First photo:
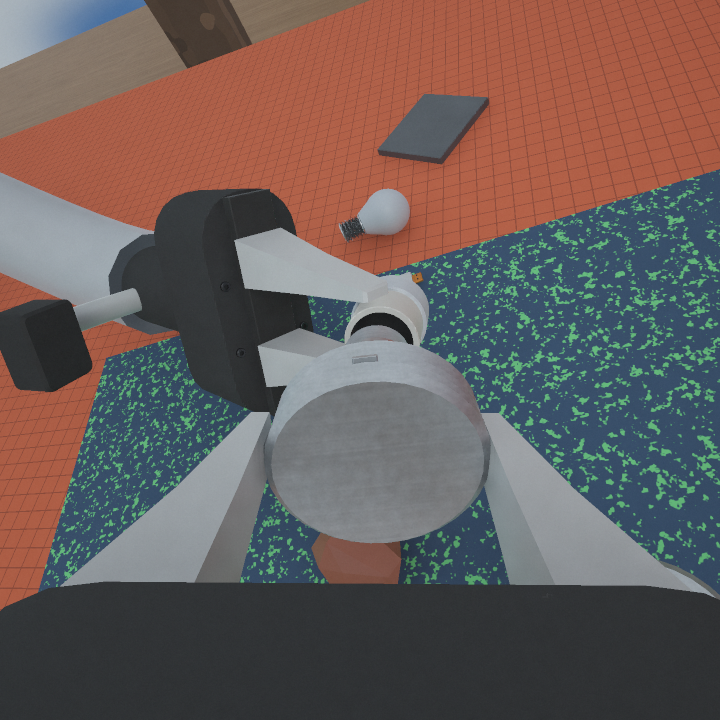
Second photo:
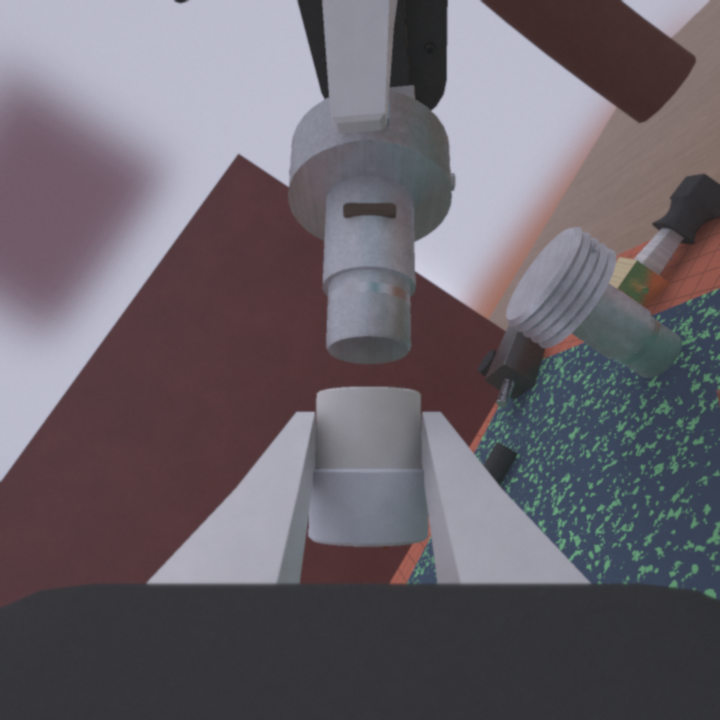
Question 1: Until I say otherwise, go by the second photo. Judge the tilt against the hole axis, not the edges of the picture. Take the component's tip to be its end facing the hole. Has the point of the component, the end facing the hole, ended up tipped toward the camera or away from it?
Toward the camera
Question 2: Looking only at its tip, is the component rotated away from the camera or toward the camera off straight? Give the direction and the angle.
Toward the camera, 8.4°
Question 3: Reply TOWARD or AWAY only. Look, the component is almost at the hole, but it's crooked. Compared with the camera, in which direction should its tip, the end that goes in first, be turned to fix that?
AWAY
